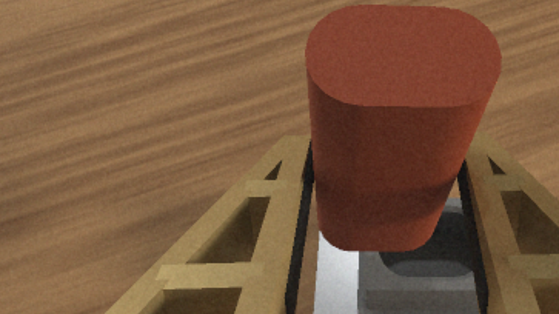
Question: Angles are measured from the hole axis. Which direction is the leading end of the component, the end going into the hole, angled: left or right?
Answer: left
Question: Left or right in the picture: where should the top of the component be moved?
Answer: Left
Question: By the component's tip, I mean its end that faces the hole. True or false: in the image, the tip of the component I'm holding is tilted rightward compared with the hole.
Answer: False
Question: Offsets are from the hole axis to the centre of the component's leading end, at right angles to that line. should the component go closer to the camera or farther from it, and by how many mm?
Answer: farther from the camera, 1.9 mm
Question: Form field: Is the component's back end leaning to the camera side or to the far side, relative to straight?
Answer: The back end leans 2° to the camera side.
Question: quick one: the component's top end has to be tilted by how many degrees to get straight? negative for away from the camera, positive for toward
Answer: -2°
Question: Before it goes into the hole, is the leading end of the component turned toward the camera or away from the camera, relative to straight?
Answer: away
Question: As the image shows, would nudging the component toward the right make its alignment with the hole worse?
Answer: No
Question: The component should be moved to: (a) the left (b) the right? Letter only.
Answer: b
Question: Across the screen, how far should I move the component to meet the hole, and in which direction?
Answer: 11.2 mm to the right
